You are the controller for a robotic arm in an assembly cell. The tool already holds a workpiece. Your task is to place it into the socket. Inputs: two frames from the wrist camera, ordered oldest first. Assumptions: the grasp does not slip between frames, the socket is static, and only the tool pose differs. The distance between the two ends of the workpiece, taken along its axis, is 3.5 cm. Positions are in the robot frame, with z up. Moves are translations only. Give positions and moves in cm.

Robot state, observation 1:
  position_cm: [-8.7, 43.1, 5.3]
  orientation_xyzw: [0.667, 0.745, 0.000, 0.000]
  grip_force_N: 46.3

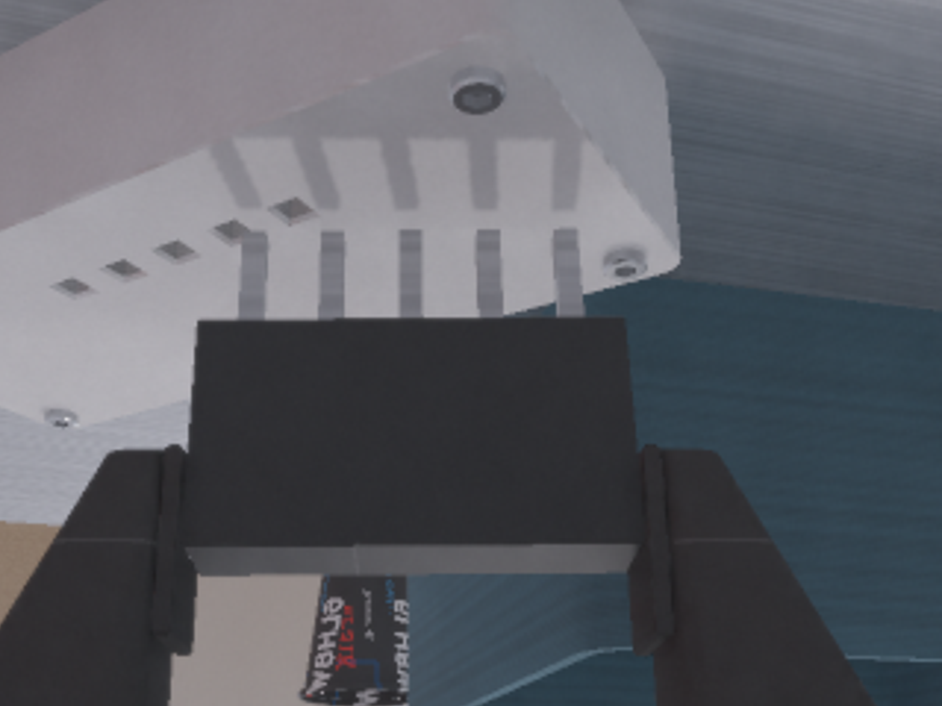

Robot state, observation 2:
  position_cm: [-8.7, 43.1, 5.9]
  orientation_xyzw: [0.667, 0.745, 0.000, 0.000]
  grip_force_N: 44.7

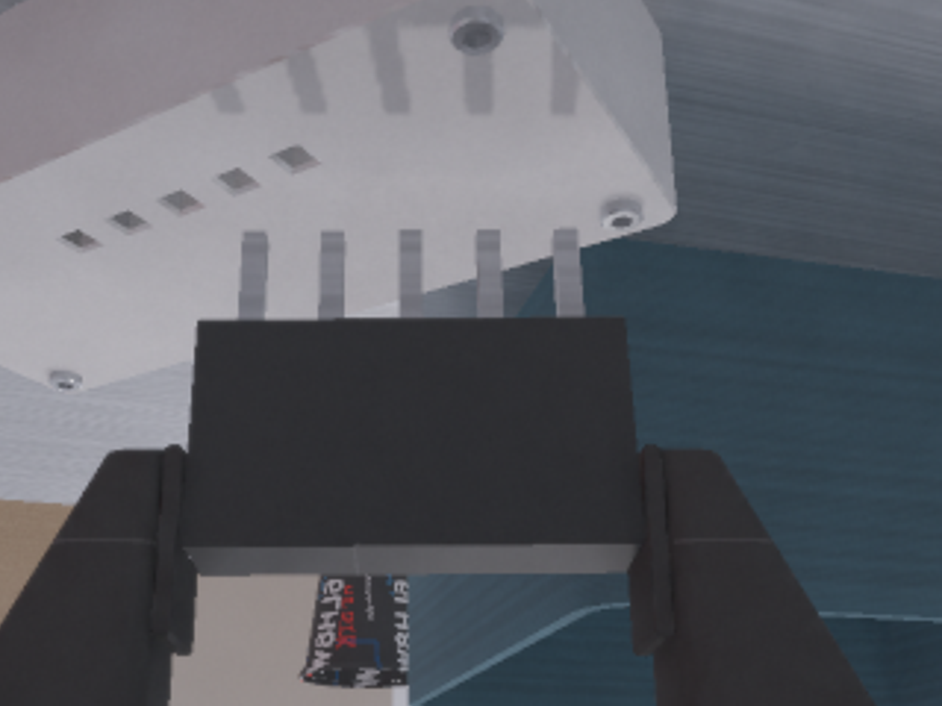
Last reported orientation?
[0.667, 0.745, 0.000, 0.000]

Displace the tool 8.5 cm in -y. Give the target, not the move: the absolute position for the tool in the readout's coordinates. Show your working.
Now at [-8.7, 43.1, 5.9]
Move by [0.0, -8.5, 0.0]
x: -8.7 + 0.0 = -8.7
y: 43.1 - 8.5 = 34.6
z: 5.9 + 0.0 = 5.9
Answer: [-8.7, 34.6, 5.9]
